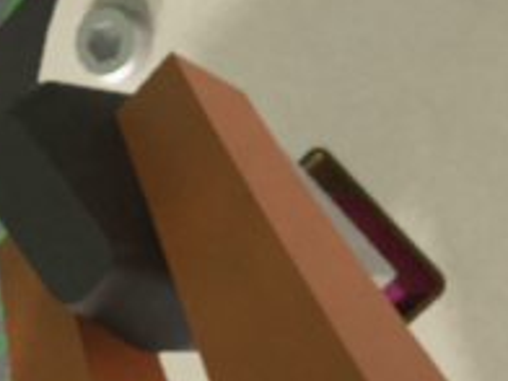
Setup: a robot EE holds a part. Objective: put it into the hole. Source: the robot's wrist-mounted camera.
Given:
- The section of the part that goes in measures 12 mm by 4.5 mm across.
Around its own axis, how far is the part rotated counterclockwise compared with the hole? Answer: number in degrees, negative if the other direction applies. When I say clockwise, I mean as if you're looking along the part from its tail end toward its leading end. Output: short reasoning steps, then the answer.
Across its leading end, its midline runs from [295, 248] to [338, 206]
Matched to the hole, that would run from [295, 248] to [338, 206]
So it's rolled about 0°
So: 0
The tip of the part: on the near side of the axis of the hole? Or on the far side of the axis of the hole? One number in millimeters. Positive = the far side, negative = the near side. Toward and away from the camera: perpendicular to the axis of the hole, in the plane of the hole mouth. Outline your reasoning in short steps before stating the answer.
Leading end at [316, 227], hole at [353, 238]
Gap along the axis ≈ 7.0 mm
Pushed straight in, it lands at [363, 231]
Its miss has a component of 9.7 px to the near side
Scale that way ≈ 13.31 px/mm
Offset = 9.7 / 13.31 = 0.7 mm
So: -0.7
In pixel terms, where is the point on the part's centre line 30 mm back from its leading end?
[61, 207]
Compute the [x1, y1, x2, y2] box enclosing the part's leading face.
[241, 143, 399, 316]
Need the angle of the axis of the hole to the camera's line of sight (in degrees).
26 degrees
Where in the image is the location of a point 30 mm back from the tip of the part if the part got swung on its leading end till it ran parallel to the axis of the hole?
[62, 206]
